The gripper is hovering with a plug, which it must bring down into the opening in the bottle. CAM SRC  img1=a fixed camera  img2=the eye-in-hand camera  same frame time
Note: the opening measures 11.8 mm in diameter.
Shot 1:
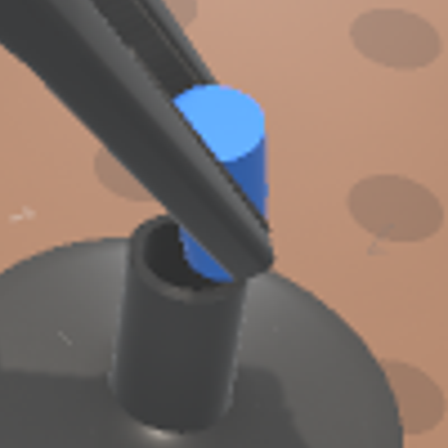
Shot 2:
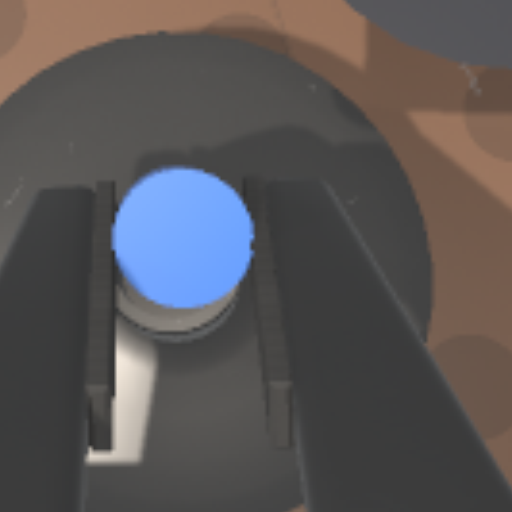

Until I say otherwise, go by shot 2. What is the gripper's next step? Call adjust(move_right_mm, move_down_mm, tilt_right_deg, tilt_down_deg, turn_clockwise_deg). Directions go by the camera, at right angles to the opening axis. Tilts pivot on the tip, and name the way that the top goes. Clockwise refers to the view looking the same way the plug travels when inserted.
adjust(-0.4, 4.3, -3, -10, 0)
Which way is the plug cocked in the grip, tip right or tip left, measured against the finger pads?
left
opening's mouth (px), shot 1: (189, 255)
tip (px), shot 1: (225, 249)
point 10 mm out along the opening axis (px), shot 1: (197, 198)
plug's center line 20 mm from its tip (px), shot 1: (215, 142)
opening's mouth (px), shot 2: (170, 260)
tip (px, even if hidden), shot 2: (172, 216)
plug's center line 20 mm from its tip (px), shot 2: (181, 234)
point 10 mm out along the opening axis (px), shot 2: (167, 252)
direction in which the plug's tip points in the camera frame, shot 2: [0.09, 0.00, 1.00]
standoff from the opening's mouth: 0.002 m
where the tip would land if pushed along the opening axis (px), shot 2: (173, 218)
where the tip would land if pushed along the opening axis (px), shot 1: (224, 257)
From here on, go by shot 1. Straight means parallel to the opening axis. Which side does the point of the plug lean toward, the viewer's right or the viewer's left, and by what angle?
The viewer's right, 9°
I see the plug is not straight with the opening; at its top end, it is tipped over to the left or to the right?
It is tipped to the left.
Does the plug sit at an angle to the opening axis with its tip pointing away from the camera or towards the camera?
away
